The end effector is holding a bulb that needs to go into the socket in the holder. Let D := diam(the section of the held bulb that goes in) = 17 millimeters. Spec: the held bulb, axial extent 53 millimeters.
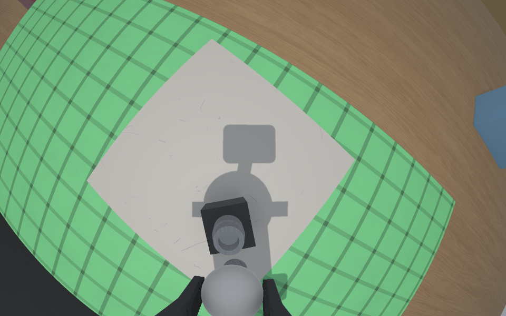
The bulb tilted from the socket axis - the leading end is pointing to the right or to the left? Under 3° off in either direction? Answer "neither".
right

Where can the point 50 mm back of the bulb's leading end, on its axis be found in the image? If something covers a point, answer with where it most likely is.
[230, 306]

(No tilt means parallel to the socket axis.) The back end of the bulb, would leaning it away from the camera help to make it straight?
Yes

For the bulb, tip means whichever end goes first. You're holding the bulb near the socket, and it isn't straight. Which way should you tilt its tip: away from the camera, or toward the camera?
toward

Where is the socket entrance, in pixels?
[228, 241]

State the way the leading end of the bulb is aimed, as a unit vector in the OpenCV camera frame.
[-0.03, 0.12, 0.99]

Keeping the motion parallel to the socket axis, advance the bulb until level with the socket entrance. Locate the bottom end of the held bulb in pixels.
[233, 250]

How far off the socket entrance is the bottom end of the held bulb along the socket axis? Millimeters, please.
Can't tell exactly at this size: roughly 35 to 55 mm. A closer look would help.

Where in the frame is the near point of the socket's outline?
[228, 231]

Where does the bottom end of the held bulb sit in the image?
[235, 269]

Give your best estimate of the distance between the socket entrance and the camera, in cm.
19.3 cm

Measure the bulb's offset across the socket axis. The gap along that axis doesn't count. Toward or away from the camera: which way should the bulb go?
Toward the camera
